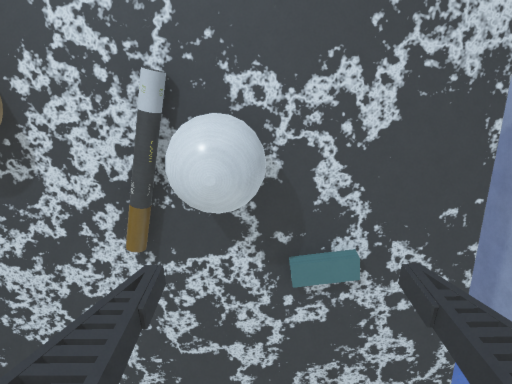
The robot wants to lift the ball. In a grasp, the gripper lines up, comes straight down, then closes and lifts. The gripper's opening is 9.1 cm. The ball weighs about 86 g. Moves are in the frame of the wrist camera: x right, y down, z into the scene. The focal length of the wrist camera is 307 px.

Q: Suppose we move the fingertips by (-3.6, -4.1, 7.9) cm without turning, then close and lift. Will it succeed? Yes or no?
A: Yes

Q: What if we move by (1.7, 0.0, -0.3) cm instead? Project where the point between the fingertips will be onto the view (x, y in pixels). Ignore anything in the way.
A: (328, 276)

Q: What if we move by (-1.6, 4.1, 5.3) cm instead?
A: (245, 321)

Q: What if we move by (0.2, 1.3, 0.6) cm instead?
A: (284, 300)

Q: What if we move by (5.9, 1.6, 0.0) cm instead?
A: (435, 314)
